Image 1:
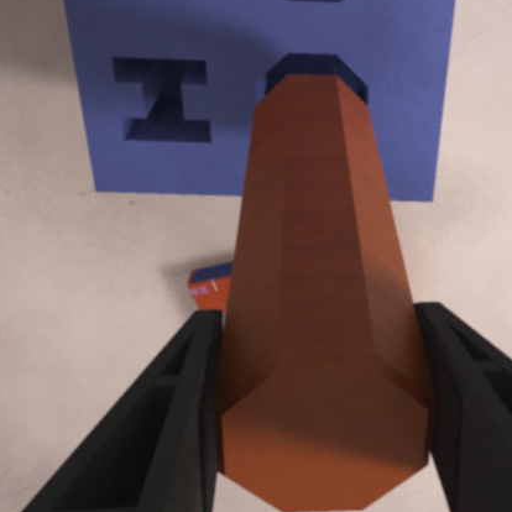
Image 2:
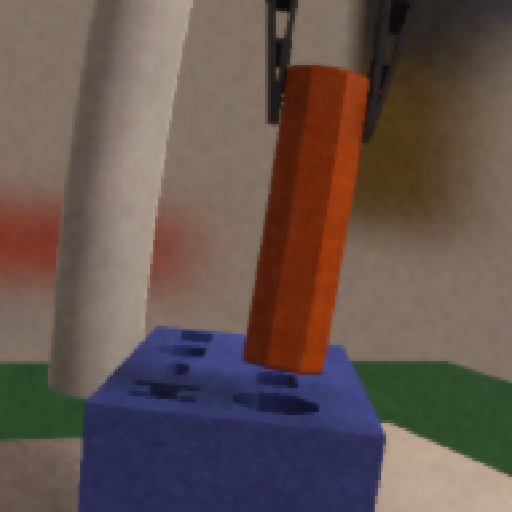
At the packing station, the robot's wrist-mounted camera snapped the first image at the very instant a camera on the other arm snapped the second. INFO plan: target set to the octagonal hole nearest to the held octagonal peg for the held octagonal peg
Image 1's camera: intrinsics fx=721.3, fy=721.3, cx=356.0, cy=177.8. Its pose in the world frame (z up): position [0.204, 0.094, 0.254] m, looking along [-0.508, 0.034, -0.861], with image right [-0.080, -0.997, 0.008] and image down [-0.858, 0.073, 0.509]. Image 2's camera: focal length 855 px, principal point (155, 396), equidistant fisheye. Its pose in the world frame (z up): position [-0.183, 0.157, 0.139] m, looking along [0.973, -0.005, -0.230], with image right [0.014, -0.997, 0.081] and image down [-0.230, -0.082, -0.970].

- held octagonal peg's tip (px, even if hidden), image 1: (311, 125)
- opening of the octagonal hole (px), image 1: (311, 106)
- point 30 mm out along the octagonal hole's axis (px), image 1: (306, 158)
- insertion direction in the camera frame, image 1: [-0.01, -0.51, 0.86]
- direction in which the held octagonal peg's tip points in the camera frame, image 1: [-0.07, -0.46, 0.88]
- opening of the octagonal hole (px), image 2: (276, 403)
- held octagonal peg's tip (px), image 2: (281, 366)
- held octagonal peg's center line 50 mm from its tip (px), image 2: (304, 229)
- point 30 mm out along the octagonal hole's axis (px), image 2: (285, 321)
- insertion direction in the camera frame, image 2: [-0.08, 0.97, 0.23]
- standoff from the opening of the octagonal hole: 13.6 mm
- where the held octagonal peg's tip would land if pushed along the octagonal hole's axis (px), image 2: (277, 402)
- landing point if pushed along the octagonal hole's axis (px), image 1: (313, 104)
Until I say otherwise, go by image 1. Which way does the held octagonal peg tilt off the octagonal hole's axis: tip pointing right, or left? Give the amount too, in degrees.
left, 3°
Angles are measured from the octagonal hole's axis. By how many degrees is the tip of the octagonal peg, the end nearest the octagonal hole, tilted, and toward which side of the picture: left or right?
3° to the left
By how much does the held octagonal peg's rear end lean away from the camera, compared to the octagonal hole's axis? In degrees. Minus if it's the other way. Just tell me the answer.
-3
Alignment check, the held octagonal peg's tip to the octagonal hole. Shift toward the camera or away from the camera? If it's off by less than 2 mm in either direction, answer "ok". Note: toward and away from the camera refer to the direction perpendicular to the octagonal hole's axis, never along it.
ok
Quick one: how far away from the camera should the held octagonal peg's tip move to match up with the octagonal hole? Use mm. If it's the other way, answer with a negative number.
0.8
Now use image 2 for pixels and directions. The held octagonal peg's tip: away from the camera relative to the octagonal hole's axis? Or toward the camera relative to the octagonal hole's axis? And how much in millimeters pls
away, 0.8 mm
